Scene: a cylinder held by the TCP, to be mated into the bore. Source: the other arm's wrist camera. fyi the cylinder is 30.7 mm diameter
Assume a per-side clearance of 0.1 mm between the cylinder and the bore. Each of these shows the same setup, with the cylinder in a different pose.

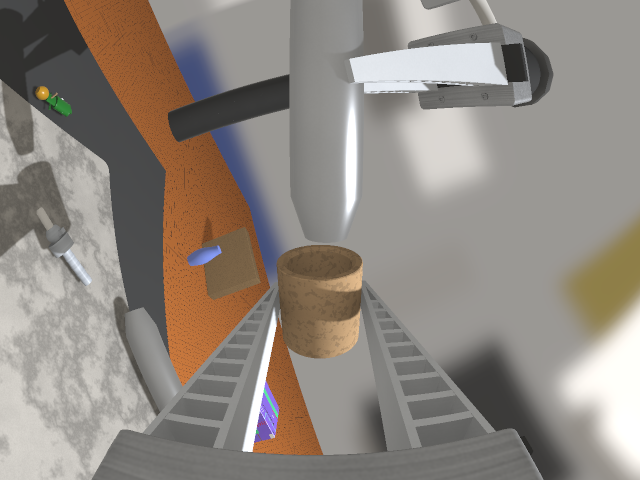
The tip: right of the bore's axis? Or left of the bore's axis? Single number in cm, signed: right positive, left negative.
+0.30
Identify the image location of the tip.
(326, 236)

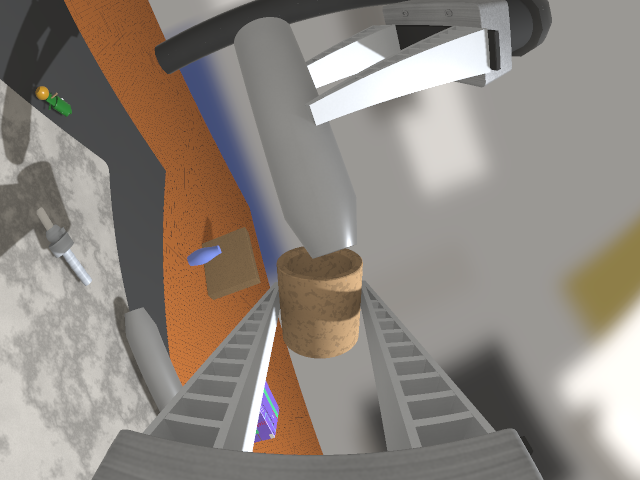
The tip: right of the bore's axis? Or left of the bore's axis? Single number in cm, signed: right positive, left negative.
+0.66
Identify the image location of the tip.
(334, 251)

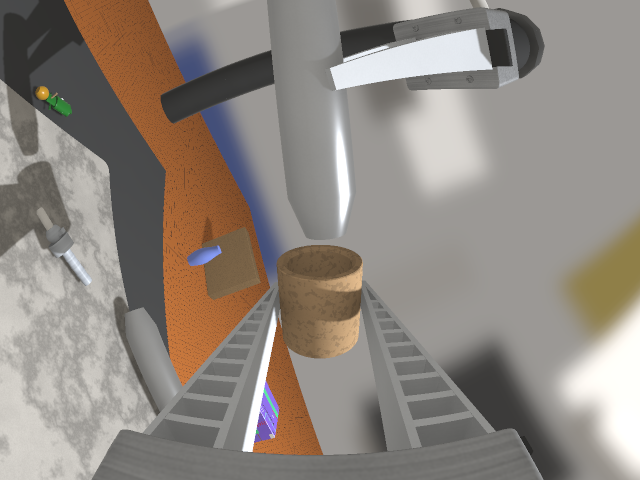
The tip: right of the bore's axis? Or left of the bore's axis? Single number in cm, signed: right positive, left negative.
+0.30
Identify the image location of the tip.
(325, 233)

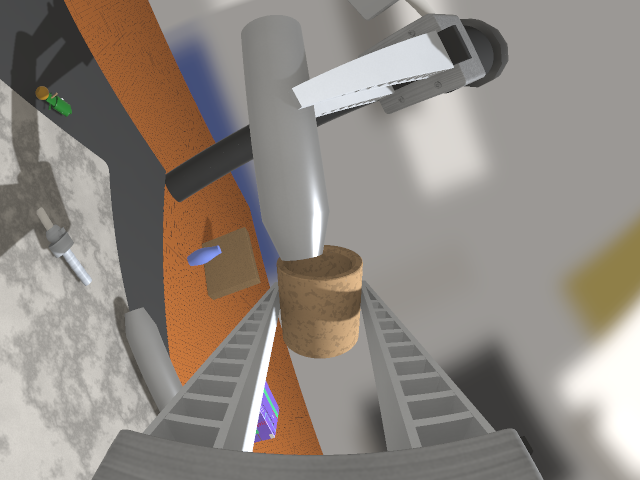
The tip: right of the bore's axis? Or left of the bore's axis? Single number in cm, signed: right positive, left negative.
-0.82
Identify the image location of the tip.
(301, 256)

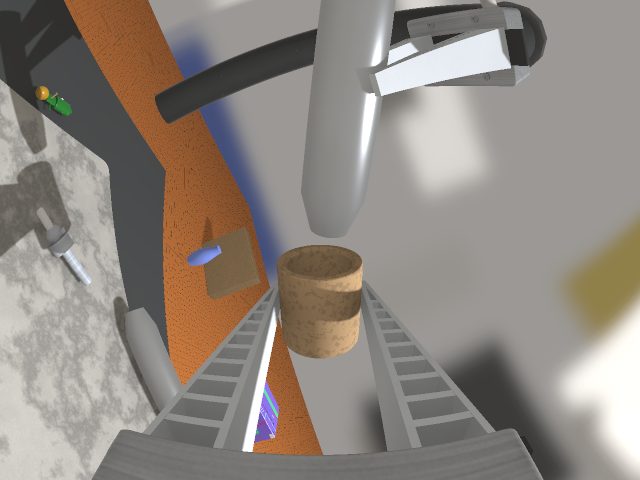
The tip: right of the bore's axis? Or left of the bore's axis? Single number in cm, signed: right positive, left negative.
+0.45
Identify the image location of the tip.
(328, 228)

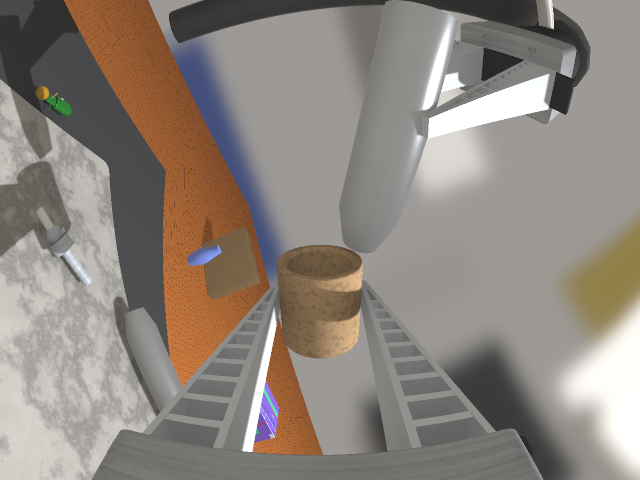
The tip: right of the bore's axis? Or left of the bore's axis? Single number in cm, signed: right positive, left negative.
+2.00
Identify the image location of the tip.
(360, 242)
